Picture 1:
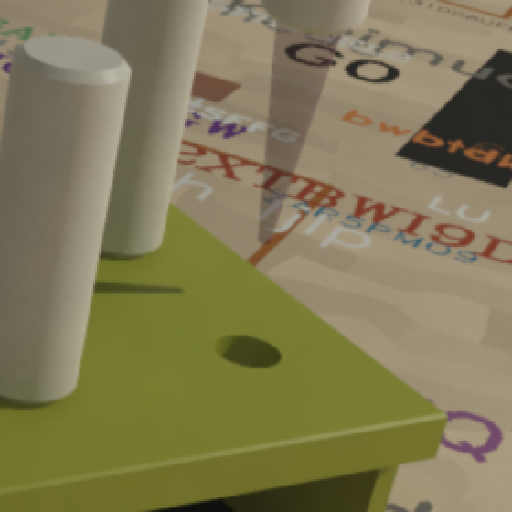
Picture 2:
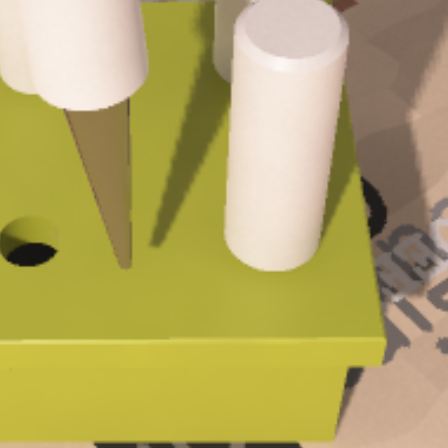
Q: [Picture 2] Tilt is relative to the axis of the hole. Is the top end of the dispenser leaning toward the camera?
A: No

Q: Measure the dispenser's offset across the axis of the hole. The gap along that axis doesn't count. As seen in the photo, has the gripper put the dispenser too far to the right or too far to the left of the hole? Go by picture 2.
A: It has put it too far to the right.

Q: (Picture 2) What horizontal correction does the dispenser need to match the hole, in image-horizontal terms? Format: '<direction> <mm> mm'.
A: left 11.8 mm

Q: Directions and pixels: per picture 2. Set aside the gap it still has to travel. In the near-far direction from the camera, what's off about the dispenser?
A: It's too near the camera.

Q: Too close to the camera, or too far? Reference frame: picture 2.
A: Too close.

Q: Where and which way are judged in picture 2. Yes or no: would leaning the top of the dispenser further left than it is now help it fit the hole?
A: no
